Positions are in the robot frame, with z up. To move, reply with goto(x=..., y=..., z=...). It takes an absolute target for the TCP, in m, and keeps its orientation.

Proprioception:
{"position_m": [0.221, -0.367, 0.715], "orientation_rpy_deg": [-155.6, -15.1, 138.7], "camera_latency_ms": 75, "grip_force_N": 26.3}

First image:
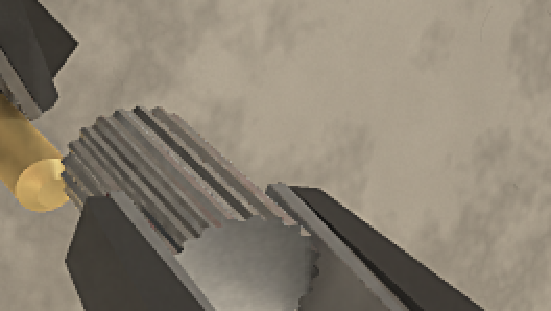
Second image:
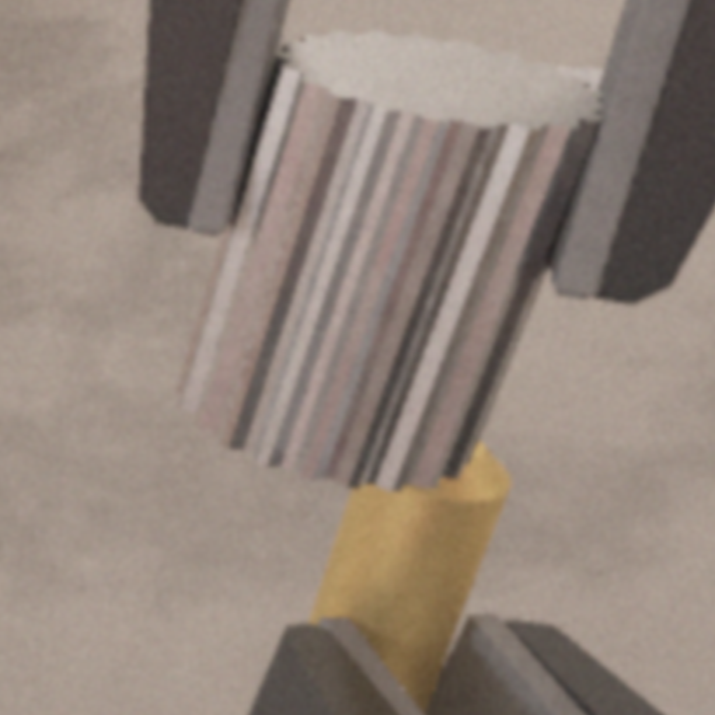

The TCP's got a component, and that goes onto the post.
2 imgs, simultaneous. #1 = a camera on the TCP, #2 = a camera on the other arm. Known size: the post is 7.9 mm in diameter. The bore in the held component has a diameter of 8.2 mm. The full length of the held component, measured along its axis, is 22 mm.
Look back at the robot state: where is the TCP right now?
[0.221, -0.367, 0.715]
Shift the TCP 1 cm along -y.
goto(x=0.221, y=-0.377, z=0.715)
